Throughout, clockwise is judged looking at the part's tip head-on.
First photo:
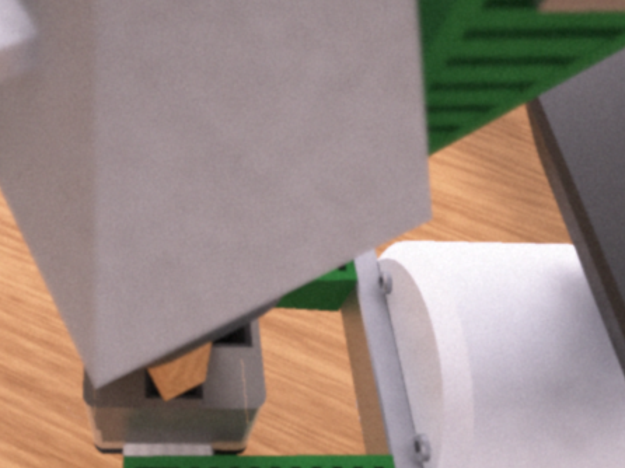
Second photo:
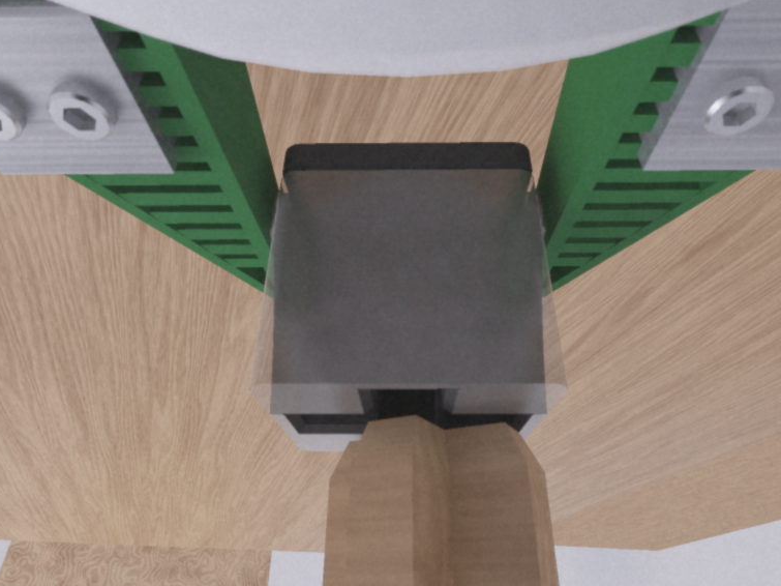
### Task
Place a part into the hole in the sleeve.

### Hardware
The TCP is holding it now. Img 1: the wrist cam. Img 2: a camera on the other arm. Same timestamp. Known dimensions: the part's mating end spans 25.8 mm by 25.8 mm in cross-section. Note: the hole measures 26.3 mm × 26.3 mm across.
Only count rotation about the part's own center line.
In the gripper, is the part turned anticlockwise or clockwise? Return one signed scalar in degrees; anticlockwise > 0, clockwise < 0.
-27.4
